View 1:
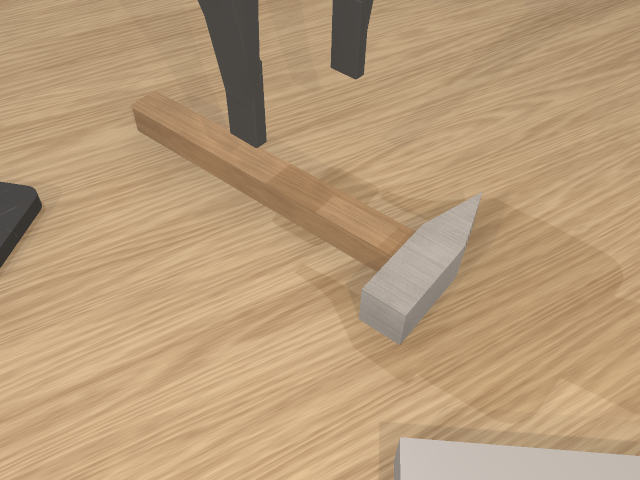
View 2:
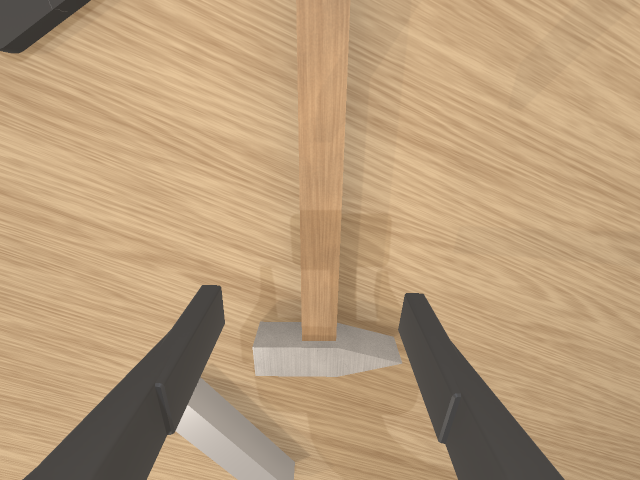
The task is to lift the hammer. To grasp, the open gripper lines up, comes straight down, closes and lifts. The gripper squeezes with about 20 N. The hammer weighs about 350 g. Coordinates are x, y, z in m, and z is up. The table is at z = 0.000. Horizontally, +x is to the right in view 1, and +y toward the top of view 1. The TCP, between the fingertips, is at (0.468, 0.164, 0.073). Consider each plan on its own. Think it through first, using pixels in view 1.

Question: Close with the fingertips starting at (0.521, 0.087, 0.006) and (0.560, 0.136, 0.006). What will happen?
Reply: Open fingertips: (414, 325) and (479, 247)
Their height above the table: 0.006 m
Way in: a finger hits the hammer at (397, 303).
Answer: A finger hits the hammer on the way in.

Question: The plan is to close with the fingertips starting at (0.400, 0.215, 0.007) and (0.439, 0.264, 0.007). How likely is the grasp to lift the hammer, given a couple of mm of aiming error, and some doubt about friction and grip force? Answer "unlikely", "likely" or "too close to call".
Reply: Open fingertips: (189, 143) and (259, 96)
Their height above the table: 0.007 m
Way in: a finger hits the hammer at (177, 124).
Answer: unlikely

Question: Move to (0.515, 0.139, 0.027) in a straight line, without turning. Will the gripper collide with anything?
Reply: Path of the gripper's tip: (300, 102) to (396, 213)
Height above the table: 0.073 m to 0.027 m
Nothing is in the way.
Answer: No.

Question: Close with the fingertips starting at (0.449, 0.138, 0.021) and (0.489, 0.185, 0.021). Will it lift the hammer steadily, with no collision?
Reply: Open fingertips: (262, 221) and (341, 160)
Their height above the table: 0.021 m
Way in: clear.
Between the pads: nothing. They close 0.003 m short of it.
Answer: No.

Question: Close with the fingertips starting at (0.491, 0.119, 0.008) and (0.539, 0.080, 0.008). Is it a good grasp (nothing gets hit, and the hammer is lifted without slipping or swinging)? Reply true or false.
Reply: Open fingertips: (347, 269) and (456, 336)
Their height above the table: 0.008 m
Way in: clear.
The fingers overlap it by 0.016 m from their tips.
Width at the pads: 0.022 m
Once gripped, the pads press on it head-on.
Weight: about 350 g
Center of mass: (400, 255), 0.025 m horizontally from the middle of where it's gripped
The pads can hold that.
Answer: true

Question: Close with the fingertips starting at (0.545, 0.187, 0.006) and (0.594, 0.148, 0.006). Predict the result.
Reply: Open fingertips: (438, 180) and (539, 230)
Their height above the table: 0.006 m
Way in: clear.
Between the pads: nothing. They close 0.005 m to the side of it.
Answer: The fingers miss it, and close on air.

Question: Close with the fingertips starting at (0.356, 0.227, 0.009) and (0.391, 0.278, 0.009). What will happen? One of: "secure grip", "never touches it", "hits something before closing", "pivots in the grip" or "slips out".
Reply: Open fingertips: (118, 127) and (188, 80)
Their height above the table: 0.009 m
Way in: clear.
The fingers overlap it by 0.009 m from their tips.
Width at the pads: 0.020 m
Once gripped, the pads press on it head-on.
Weight: about 350 g
Center of mass: (400, 255), 0.190 m horizontally from the middle of where it's gripped
That's more twist than the pads can resist.
Answer: pivots in the grip

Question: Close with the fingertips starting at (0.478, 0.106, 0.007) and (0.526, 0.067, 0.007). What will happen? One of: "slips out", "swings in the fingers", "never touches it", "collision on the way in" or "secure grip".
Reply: Open fingertips: (320, 290) and (431, 361)
Their height above the table: 0.007 m
Way in: clear.
The fingers overlap it by 0.017 m from their tips.
Width at the pads: 0.022 m
Once gripped, the pads press on it head-on.
Weight: about 350 g
Center of mass: (400, 255), 0.038 m horizontally from the middle of where it's gripped
The pads can hold that.
Answer: secure grip
